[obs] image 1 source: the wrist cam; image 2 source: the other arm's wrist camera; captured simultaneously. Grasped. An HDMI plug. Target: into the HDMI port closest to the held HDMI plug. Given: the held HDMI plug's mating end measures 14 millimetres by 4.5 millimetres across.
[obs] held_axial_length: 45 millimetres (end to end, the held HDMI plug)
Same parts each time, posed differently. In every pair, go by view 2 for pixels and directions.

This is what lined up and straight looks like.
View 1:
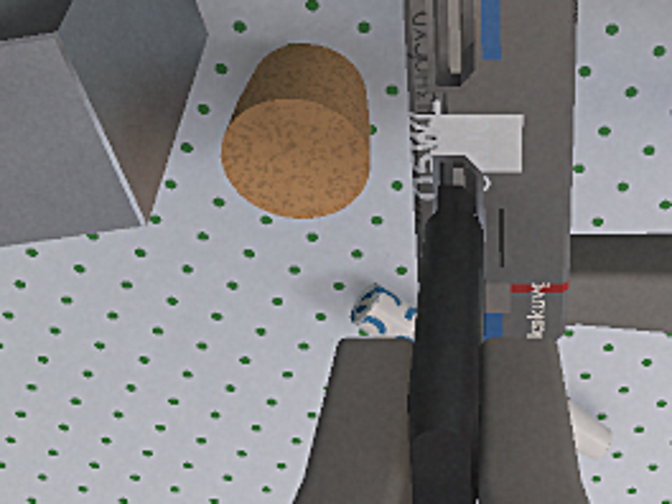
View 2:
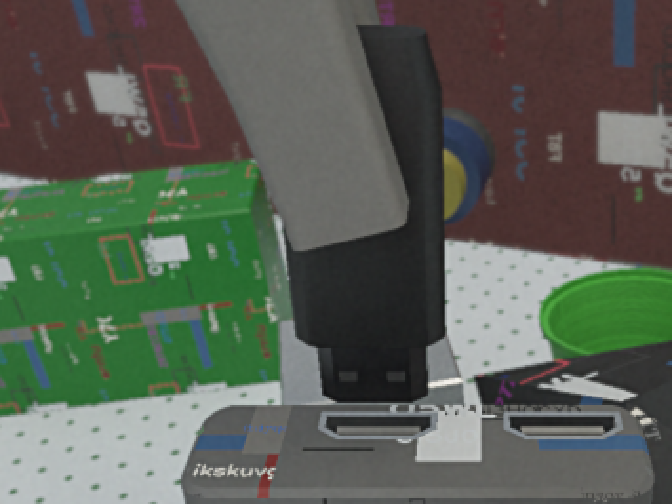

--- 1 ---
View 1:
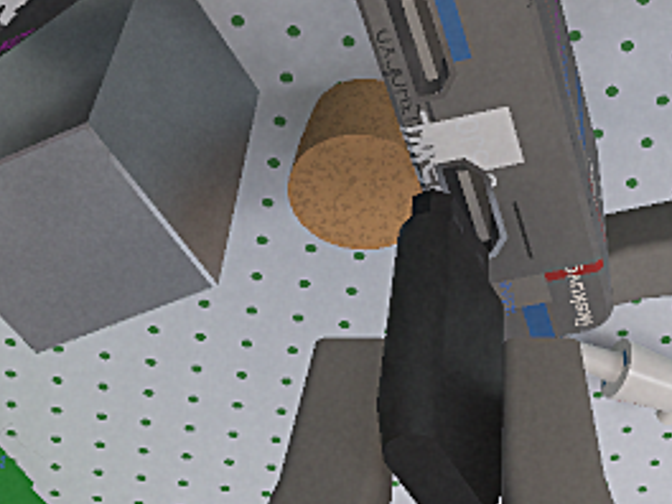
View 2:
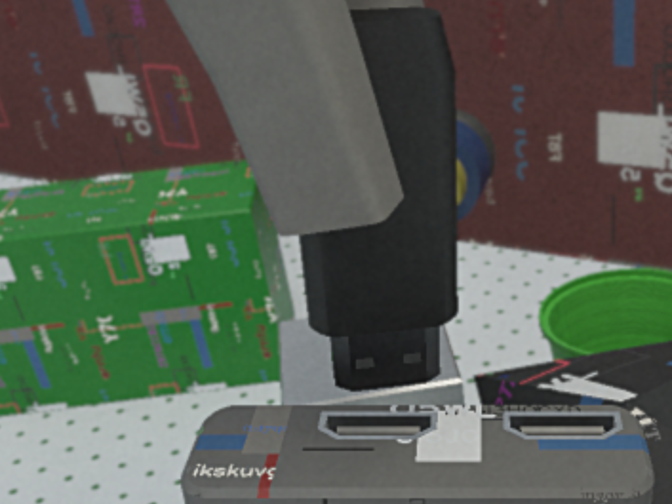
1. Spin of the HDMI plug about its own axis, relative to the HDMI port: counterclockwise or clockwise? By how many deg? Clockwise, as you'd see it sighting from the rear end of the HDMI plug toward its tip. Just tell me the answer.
12° counterclockwise

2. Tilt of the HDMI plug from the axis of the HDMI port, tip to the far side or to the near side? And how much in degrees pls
0°

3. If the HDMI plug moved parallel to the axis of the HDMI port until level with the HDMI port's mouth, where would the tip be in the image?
(390, 417)

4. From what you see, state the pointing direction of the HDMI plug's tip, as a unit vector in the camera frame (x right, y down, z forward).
[0.00, 0.81, 0.59]

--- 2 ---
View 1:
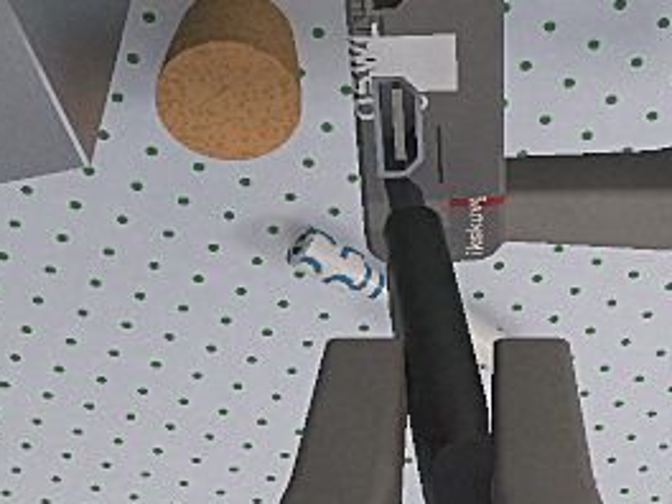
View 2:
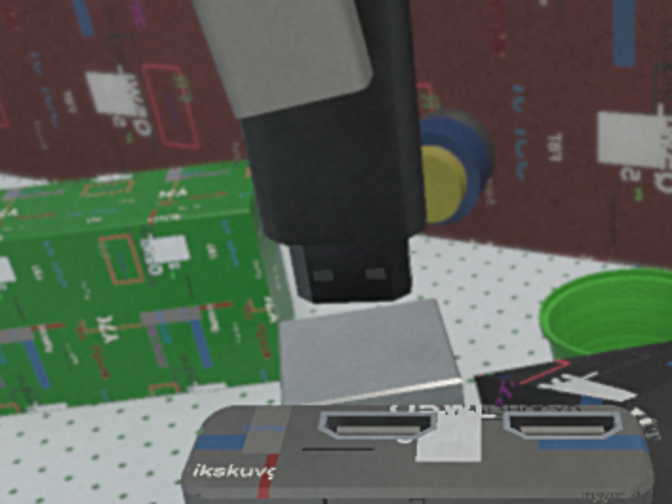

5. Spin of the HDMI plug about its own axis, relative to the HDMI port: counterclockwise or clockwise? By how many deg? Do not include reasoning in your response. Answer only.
0°

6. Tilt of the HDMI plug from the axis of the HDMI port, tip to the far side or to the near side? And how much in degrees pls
6° to the far side

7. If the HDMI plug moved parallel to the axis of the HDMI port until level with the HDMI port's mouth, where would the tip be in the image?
(365, 427)

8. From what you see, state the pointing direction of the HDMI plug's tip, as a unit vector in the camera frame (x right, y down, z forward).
[0.04, 0.73, 0.68]
